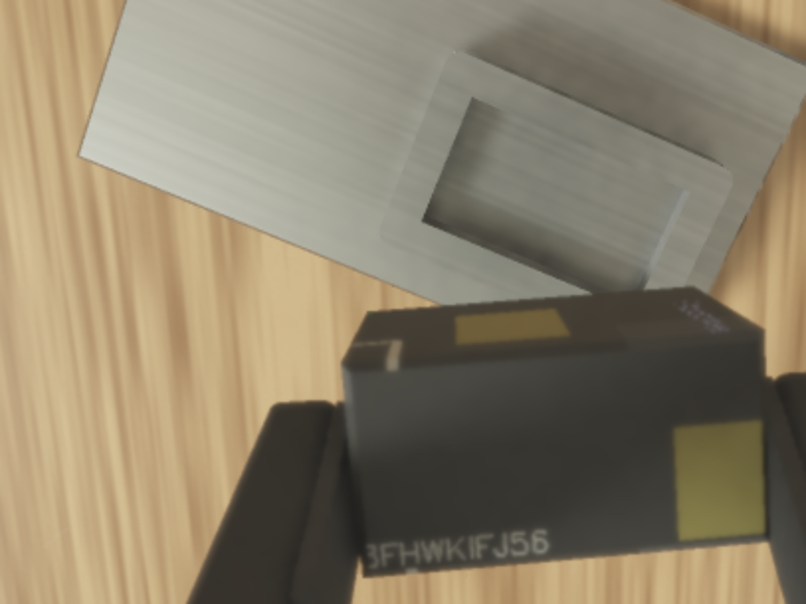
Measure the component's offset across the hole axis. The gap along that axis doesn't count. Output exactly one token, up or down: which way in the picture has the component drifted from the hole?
down
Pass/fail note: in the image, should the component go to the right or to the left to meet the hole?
To the right
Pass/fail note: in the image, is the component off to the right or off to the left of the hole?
Off to the left
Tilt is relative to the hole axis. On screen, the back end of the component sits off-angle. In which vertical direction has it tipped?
Up
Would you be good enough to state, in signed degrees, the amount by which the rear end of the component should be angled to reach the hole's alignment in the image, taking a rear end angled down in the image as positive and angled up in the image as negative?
+7°
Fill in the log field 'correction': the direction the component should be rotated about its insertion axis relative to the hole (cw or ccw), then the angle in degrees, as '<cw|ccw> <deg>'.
cw 27
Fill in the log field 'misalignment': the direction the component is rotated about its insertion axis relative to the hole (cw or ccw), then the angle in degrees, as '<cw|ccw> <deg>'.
ccw 27
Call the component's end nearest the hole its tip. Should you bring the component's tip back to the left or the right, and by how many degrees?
The right, 3°
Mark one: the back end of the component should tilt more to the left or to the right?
left
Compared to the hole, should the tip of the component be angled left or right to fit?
Right.
